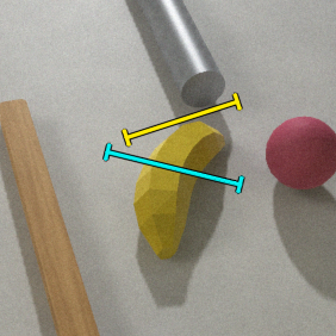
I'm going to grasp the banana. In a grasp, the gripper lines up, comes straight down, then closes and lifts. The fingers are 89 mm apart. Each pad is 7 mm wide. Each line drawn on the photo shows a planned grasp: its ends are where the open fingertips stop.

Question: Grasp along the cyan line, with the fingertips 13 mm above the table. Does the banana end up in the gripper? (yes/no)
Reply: yes
